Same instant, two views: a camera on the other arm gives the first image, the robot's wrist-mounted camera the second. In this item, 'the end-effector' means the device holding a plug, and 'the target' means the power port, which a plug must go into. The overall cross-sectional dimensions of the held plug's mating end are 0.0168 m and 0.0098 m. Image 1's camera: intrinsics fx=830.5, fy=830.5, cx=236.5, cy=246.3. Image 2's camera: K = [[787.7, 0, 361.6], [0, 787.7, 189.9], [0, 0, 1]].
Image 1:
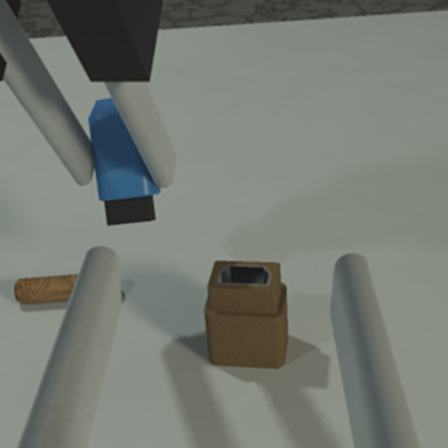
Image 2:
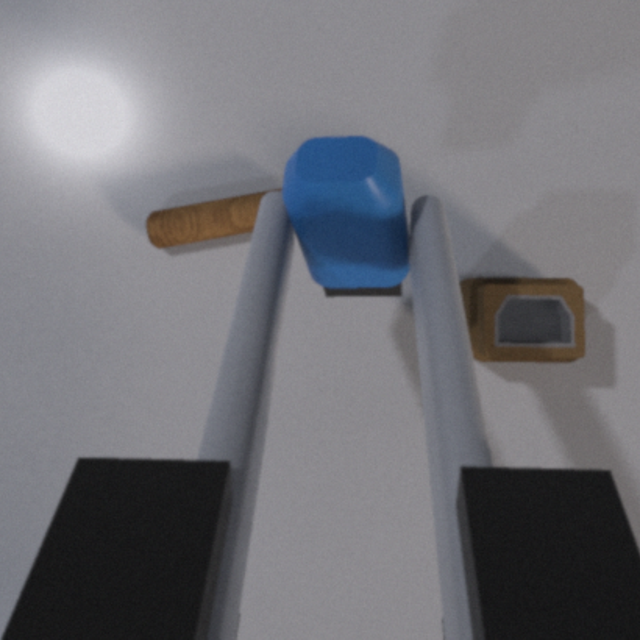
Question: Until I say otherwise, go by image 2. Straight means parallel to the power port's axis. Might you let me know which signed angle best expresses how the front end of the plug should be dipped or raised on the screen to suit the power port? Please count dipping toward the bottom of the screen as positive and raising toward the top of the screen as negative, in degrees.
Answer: -27°

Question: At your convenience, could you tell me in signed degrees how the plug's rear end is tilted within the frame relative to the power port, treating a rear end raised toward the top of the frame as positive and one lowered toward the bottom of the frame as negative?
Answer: +27°
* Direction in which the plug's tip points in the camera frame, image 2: [0.11, 0.56, 0.82]
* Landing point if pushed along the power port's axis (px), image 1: [138, 256]
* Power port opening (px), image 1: [244, 275]
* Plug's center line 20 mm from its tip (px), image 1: [126, 167]

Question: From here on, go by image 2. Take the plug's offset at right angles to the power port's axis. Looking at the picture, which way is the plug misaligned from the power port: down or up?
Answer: Up

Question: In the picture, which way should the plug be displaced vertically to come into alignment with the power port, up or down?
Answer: Down
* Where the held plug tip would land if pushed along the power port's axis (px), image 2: [363, 278]
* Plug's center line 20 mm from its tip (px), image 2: [353, 231]
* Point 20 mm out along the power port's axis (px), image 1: [241, 227]
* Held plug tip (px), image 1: [133, 222]

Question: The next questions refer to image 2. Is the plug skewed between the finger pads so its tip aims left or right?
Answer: Right
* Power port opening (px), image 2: [534, 321]
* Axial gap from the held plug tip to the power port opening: 14.7 mm
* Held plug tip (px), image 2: [364, 277]
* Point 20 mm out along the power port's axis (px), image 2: [556, 324]

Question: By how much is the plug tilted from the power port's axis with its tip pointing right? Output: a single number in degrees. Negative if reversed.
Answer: 7

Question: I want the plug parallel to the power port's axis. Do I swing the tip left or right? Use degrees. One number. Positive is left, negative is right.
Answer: 7
